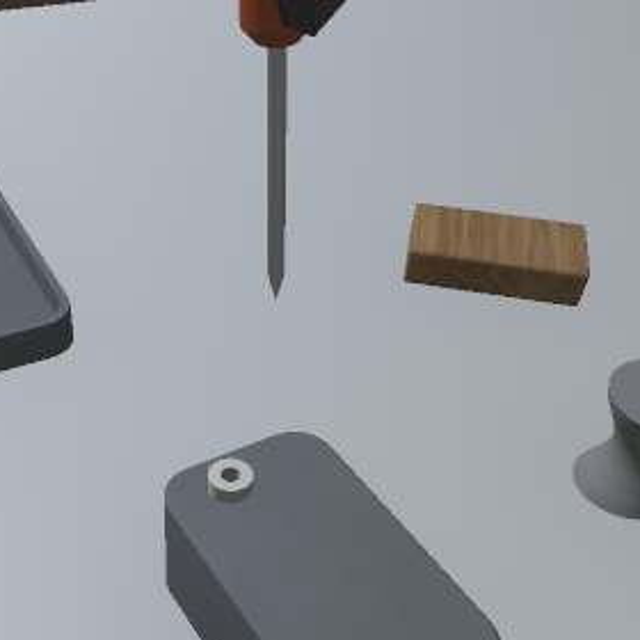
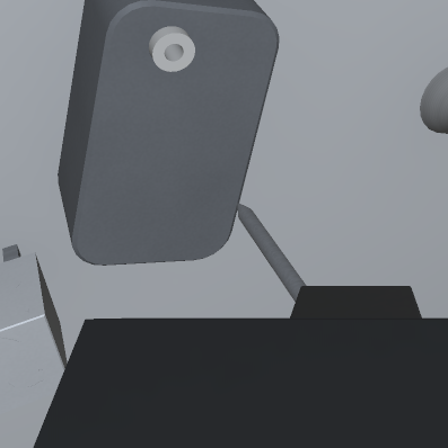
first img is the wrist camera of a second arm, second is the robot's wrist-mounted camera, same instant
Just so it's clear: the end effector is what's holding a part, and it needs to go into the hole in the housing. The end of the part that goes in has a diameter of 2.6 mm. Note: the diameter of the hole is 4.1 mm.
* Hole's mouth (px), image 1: (230, 474)
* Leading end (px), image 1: (276, 297)
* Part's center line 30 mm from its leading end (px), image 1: (277, 87)
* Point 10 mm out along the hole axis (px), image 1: (232, 437)
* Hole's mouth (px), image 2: (174, 52)
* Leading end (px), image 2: (238, 203)
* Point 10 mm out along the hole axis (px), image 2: (185, 73)
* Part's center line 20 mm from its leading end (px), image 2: (281, 265)
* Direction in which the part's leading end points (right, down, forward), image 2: [-0.44, -0.32, 0.84]
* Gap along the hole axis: 45.1 mm
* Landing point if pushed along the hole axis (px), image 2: (174, 85)
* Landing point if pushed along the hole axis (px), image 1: (256, 496)
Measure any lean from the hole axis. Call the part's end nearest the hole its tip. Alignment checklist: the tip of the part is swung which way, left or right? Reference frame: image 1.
right
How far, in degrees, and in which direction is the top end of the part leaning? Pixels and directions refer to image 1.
5° to the left
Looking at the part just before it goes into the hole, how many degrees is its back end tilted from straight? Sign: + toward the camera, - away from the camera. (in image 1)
-6°
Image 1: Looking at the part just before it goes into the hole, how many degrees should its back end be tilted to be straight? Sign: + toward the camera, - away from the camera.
+6°
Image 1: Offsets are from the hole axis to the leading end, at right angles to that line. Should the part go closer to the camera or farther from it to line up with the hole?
Farther
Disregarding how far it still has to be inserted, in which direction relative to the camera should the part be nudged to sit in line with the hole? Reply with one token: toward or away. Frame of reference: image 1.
away
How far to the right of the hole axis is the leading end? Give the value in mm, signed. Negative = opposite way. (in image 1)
+5.5
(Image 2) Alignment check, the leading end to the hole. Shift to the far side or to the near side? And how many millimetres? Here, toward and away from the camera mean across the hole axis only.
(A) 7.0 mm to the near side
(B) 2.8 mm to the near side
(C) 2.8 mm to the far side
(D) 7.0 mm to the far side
A
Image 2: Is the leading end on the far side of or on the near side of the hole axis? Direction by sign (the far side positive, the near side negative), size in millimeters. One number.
+7.0
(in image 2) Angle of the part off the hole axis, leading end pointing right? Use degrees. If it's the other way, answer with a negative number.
-4
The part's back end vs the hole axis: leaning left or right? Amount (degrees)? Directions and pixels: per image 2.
Right, 4 deg
